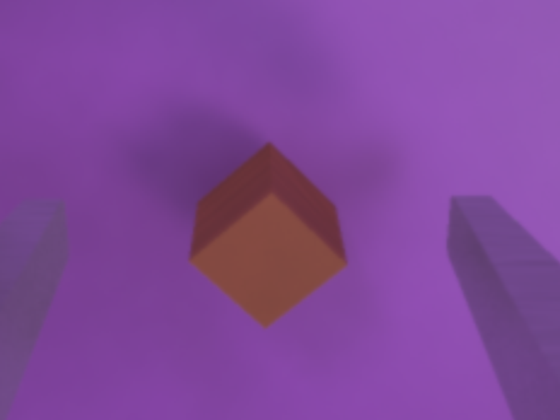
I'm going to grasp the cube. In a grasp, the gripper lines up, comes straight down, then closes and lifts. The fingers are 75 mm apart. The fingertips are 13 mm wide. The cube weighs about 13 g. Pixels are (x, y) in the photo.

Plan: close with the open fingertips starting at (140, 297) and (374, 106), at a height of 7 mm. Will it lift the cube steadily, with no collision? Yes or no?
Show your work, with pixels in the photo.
Way in: clear.
The fingers overlap it by 17 mm from their tips.
Width at the pads: 23 mm
Once gripped, the pads press on it head-on.
Weight: about 13 g
Center of mass: (267, 231), 5 mm horizontally from the middle of where it's gripped
The pads can hold that.
Answer: Yes
